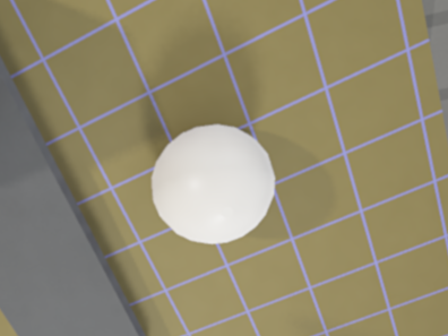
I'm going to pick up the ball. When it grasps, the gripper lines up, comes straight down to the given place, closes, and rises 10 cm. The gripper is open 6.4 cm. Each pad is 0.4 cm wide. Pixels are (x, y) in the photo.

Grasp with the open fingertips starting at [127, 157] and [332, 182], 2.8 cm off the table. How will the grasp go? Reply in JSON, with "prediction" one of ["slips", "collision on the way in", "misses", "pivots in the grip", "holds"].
{"prediction": "slips"}
